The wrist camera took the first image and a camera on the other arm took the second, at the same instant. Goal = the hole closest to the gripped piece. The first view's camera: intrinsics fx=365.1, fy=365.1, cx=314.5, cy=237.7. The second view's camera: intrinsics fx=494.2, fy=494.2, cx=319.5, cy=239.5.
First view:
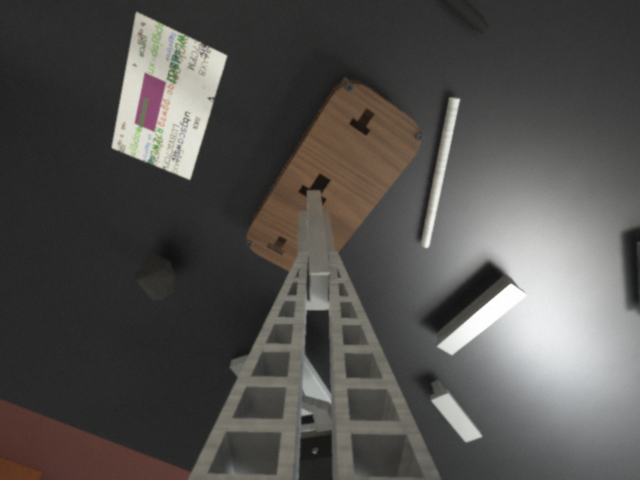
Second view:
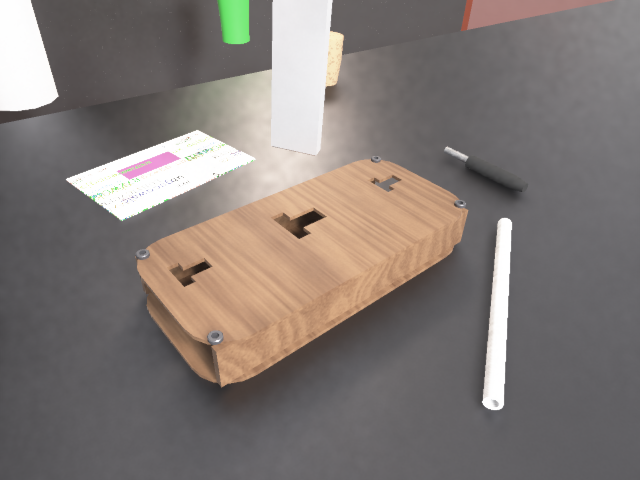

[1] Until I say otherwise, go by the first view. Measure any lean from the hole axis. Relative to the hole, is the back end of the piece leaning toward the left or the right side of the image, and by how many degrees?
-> Toward the right side, 3 degrees
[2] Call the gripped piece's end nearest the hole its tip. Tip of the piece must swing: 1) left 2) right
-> 2
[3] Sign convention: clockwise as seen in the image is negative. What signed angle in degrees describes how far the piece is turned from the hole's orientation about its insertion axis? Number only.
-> 32
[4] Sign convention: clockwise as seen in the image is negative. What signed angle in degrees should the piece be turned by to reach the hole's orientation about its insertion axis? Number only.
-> -32
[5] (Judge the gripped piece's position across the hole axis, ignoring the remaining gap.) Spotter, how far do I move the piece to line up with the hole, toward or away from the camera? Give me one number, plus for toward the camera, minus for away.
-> -3 mm
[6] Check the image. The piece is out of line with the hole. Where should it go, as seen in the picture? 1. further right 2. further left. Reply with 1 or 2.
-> 1
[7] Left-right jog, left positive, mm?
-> -2 mm
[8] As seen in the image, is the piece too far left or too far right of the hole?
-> Too far left
